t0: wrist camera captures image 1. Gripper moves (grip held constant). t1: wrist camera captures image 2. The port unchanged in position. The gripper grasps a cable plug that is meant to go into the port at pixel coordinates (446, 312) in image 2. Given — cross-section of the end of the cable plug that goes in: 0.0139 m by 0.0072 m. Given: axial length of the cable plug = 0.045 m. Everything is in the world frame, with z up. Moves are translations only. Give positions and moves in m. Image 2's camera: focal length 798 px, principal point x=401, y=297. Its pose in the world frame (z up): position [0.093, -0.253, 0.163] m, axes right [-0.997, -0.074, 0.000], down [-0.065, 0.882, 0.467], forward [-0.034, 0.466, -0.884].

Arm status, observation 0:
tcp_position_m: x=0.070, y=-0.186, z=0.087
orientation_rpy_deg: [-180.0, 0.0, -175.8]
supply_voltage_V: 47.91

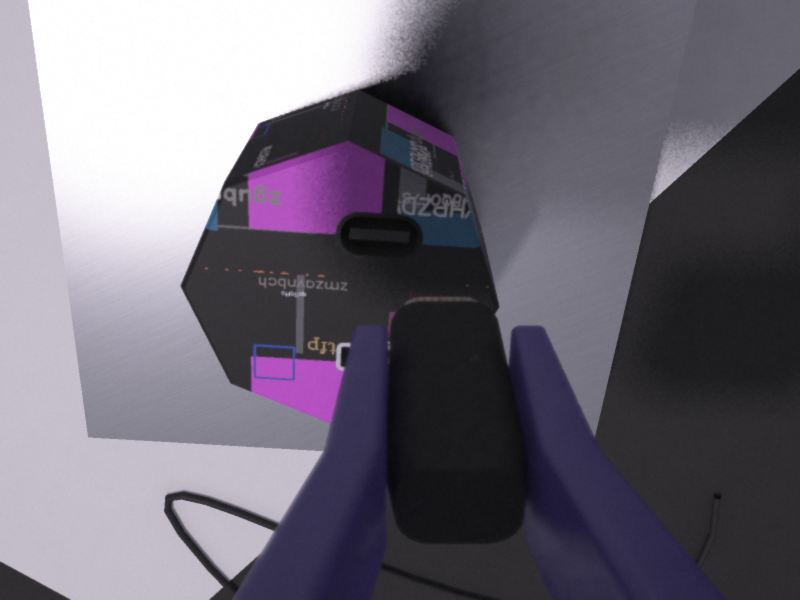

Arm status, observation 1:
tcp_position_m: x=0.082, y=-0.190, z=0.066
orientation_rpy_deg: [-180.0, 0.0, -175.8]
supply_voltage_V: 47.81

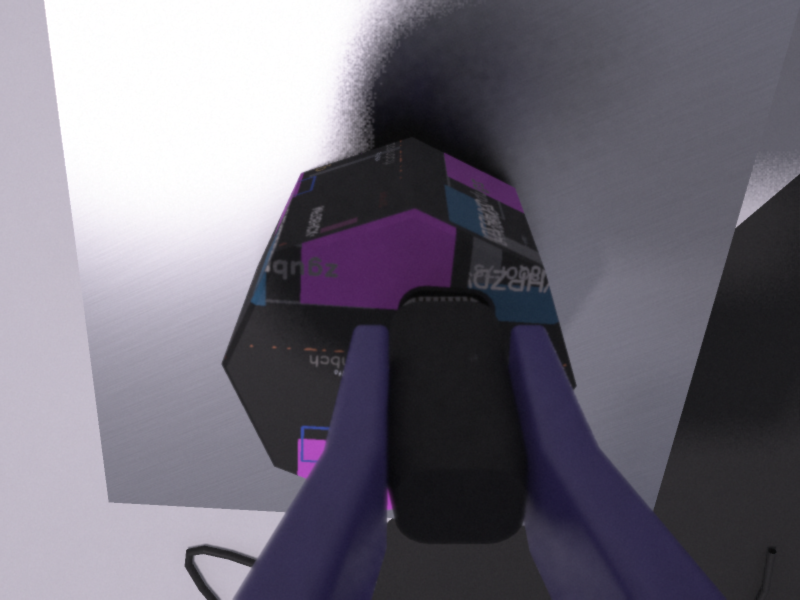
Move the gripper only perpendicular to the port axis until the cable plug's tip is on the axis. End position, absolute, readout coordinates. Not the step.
x=0.081, y=-0.190, z=0.066

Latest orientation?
[-180.0, 0.0, -175.8]
